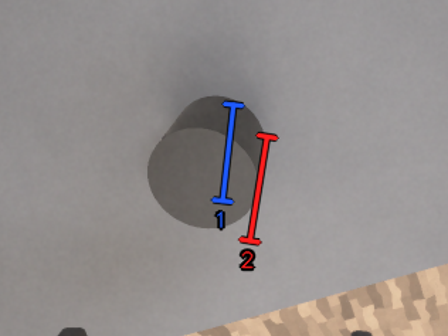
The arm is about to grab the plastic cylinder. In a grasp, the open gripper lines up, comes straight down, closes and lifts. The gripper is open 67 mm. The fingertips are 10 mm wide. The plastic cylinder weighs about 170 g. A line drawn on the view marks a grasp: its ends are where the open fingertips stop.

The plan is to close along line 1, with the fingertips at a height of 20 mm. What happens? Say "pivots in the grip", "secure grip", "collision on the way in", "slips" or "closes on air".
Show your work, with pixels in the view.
Open fingertips: (222, 200) and (233, 104)
Way in: clear.
The fingers overlap it by 42 mm from their tips.
Width at the pads: 61 mm
Once gripped, the pads press on it about 5° from head-on.
Weight: about 170 g
Center of mass: (212, 160), 8 mm horizontally from the middle of where it's gripped
The pads can hold that.
Answer: secure grip
